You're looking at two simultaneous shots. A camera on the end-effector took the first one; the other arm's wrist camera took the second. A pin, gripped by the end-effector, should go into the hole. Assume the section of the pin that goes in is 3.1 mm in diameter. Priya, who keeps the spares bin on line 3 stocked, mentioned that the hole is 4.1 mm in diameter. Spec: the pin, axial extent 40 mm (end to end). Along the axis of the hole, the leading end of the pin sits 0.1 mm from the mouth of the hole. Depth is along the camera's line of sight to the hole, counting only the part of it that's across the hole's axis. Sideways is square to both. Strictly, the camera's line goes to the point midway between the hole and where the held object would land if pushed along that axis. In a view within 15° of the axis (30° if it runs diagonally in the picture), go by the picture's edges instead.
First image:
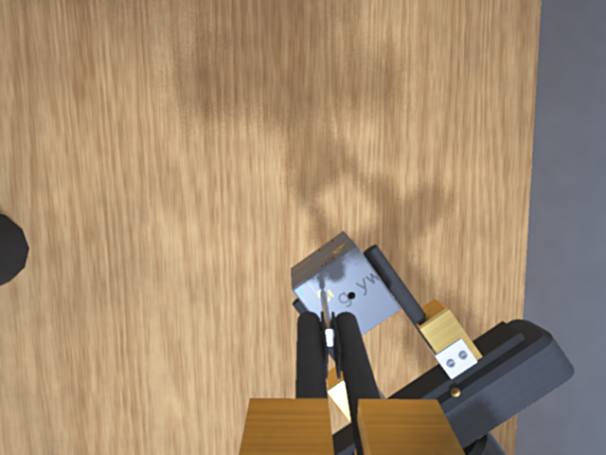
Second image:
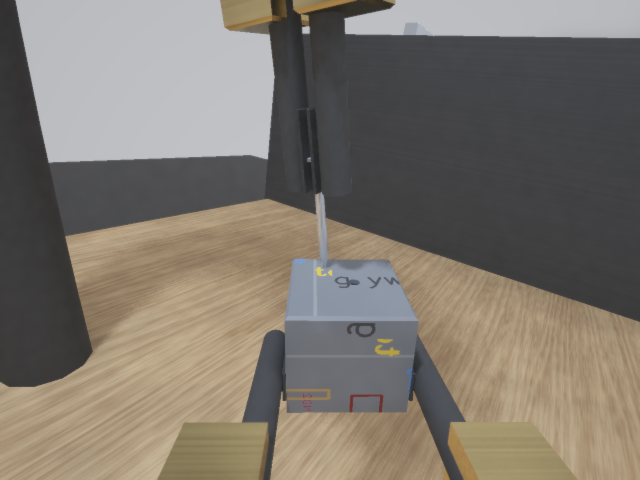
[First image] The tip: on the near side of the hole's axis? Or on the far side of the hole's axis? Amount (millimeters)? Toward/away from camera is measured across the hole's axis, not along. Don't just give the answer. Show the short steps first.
The first image: tip at [322, 289], hole at [351, 295]
The second image: tip at [325, 267], hole at [353, 282]
Let g be the gap along the axis, d the offset away from the first image's camera, and s the offset to the right in the first image
s ≈ -11.9 mm
In the first image it looks -8.9 mm out along the axis: 0.42 g + 0.91 d + 0.08 s = -8.9
In the second image it looks 4.8 mm out along the axis: 0.89 g - 0.46 d - 0.05 s = 4.8
Solving: g = 0.2 mm, d = -8.8 mm
Final answer: Near side, 8.8 mm
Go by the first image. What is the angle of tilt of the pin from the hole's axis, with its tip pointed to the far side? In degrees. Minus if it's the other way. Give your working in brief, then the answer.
Tip at [322, 289]
30 mm back along its center line: [327, 322]
If it were straight, that would be at [331, 316]
The difference has a component of 4.2 px to the far side
At about 2.35 px/mm, that's 4.2 / 2.35 = 1.8 mm
Its rear end leans asin(1.8 / 30) = 3° that way, so its tip points to the near side
Final answer: -3
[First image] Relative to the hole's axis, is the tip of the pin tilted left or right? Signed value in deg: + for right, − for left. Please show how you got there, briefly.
Tip at [322, 289]
30 mm back along its center line: [327, 322]
If it were straight, that would be at [331, 316]
The difference has a component of 5.9 px left
At about 2.52 px/mm, that's 5.9 / 2.52 = 2.3 mm
Its rear end leans asin(2.3 / 30) = 4° that way, so its tip points right
Final answer: 4
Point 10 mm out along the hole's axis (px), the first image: [355, 303]
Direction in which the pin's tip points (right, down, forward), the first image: [0.00, -0.26, 0.97]
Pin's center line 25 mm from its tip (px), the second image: [319, 202]
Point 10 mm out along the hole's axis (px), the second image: [355, 255]
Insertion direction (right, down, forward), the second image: [-0.01, 0.94, 0.35]
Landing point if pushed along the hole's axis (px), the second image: [325, 267]
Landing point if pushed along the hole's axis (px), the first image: [322, 288]
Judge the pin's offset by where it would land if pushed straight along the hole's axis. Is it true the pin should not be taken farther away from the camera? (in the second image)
Yes
